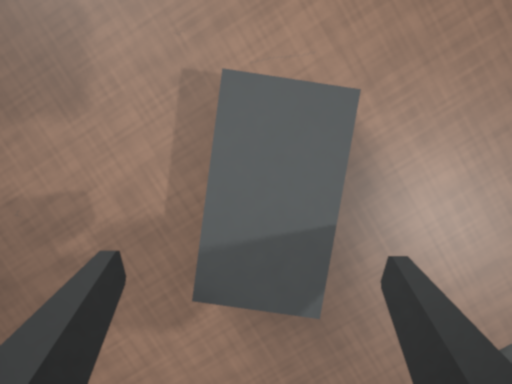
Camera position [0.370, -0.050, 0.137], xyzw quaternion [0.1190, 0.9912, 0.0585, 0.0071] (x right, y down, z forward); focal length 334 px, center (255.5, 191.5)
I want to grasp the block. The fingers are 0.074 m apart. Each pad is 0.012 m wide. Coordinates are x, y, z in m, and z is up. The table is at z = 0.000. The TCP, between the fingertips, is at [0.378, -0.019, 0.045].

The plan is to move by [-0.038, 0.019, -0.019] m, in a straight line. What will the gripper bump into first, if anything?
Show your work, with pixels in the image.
Path of the gripper's tip: [253, 266] to [373, 274]
Height above the table: 0.045 m to 0.026 m
After 0.033 m, a finger hits the block at [219, 281].
Answer: The block
